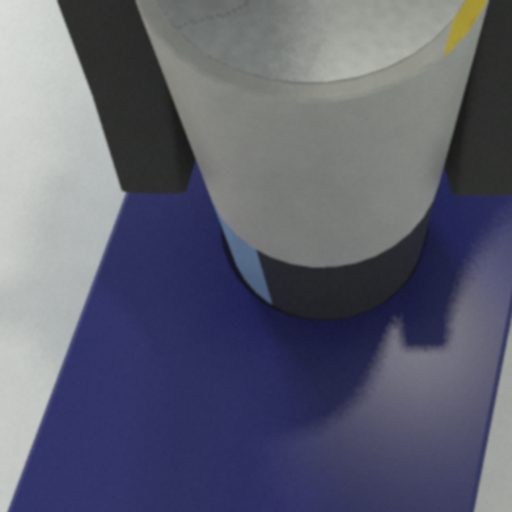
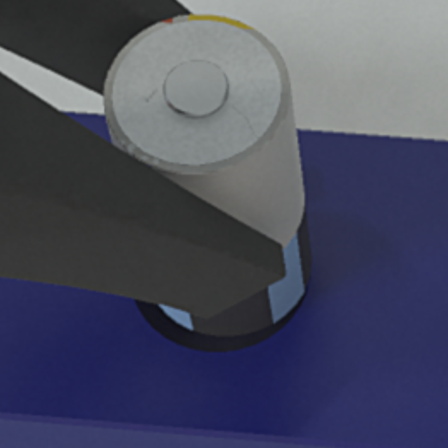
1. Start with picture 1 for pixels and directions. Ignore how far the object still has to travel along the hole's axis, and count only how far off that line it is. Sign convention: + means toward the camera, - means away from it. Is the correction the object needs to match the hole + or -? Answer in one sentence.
The correction is -.

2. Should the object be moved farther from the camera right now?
Yes

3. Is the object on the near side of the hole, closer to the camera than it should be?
Yes
